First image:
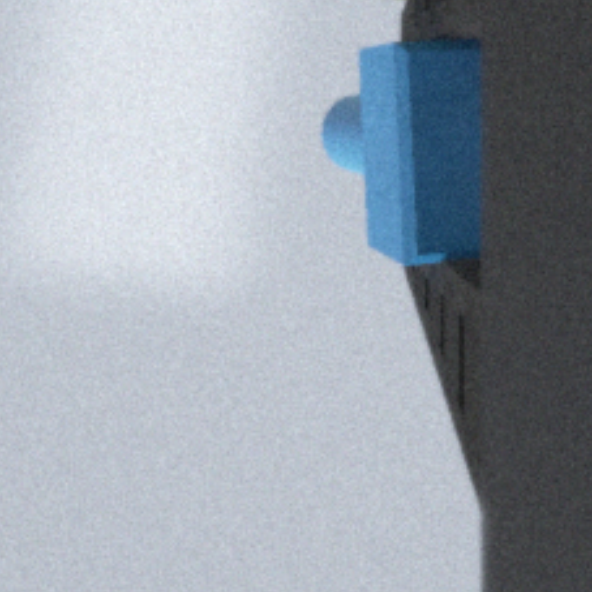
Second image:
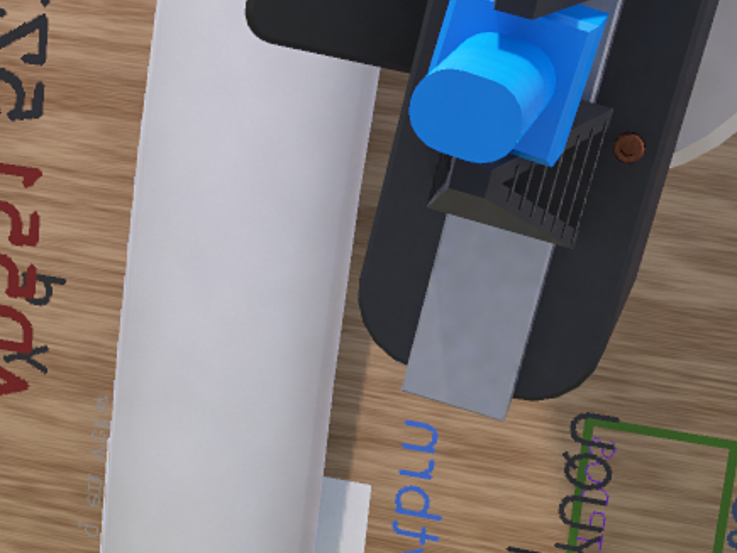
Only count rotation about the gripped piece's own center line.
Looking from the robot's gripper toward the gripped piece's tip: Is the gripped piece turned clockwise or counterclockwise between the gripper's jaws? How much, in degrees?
counterclockwise, 2.8°
